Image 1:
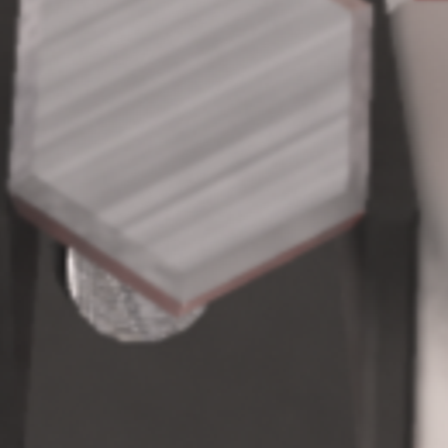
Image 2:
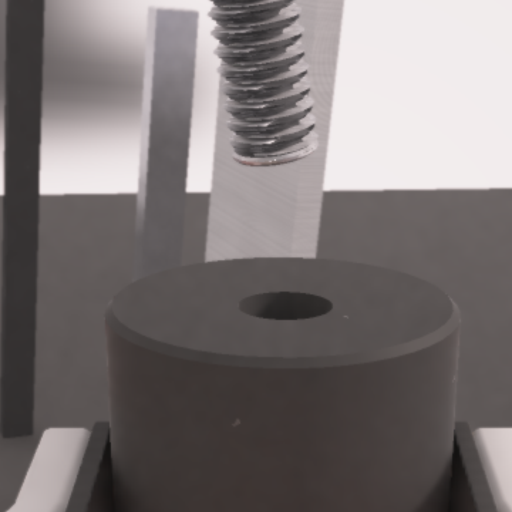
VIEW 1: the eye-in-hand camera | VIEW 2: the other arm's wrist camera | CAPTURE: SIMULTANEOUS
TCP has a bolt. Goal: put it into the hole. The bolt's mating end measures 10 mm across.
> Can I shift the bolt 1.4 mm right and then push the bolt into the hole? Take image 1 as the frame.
No. That move goes the wrong way. Swing the bolt's rear end 3 degrees left and 11 degrees down in the image, pivoting on its leading end. Move the bolt 1.4 mm left. Then slide it straight in.
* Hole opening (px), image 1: (125, 249)
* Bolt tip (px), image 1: (140, 269)
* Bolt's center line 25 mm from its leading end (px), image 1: (155, 219)
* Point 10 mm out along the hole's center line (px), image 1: (122, 261)
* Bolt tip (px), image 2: (275, 152)
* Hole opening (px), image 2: (285, 305)
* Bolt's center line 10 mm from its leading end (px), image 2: (262, 62)
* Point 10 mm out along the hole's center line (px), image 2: (286, 220)
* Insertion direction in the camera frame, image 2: [-0.01, 0.95, 0.32]
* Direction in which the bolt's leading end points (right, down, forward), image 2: [0.14, 0.88, 0.45]
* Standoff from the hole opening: 17.5 mm
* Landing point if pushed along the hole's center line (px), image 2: (274, 303)
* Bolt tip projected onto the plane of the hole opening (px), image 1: (144, 248)
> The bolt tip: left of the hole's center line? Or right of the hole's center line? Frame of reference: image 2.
Left
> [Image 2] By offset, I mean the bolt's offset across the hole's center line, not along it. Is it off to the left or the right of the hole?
left
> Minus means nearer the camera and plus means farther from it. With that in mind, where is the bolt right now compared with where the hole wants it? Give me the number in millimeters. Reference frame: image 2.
+0.7 mm
